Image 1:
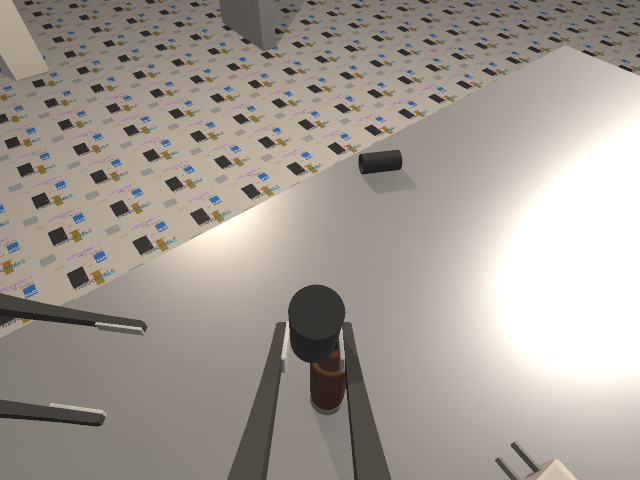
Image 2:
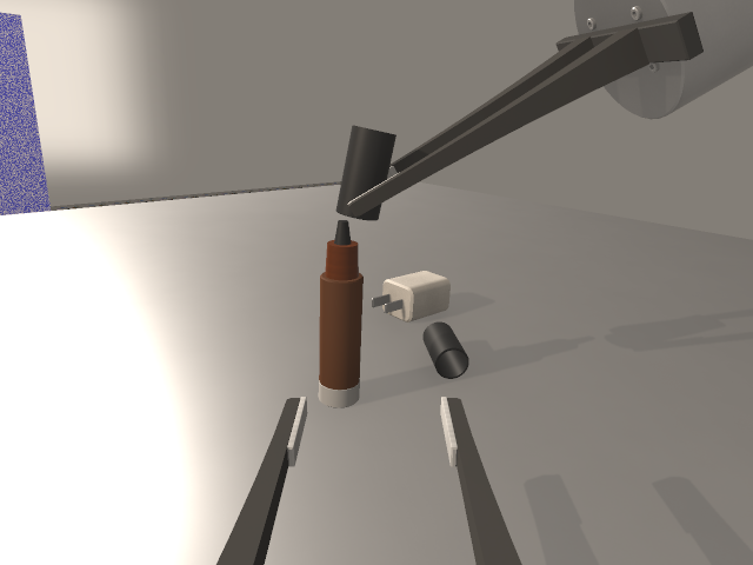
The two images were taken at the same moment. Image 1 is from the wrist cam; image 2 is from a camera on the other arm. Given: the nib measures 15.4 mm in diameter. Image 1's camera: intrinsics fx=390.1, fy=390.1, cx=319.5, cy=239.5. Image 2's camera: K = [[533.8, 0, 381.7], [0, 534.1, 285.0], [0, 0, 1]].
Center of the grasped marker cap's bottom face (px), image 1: (313, 339)
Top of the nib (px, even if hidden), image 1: (333, 332)
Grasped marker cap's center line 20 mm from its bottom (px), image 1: (315, 325)
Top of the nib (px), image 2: (343, 221)
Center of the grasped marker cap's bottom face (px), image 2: (357, 215)
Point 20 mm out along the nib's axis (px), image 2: (344, 175)
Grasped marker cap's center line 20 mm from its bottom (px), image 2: (366, 168)
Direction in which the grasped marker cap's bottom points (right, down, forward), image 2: [-0.21, 0.94, 0.27]
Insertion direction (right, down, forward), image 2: [-0.05, 0.95, 0.32]
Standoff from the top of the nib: 4.4 mm
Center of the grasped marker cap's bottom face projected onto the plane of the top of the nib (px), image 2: (356, 225)
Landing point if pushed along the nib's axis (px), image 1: (313, 344)

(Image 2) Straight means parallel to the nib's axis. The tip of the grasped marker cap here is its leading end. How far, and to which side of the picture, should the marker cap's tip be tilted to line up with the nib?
10° to the right

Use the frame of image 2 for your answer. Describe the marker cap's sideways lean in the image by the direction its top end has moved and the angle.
Right, 10°

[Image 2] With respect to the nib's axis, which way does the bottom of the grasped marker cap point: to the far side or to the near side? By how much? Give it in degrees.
2° to the near side

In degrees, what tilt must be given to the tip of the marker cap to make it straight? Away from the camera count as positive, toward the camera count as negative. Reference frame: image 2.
+2°

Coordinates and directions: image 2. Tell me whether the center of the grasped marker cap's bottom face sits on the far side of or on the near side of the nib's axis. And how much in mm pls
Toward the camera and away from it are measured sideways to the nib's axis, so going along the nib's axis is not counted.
8.1 mm to the near side
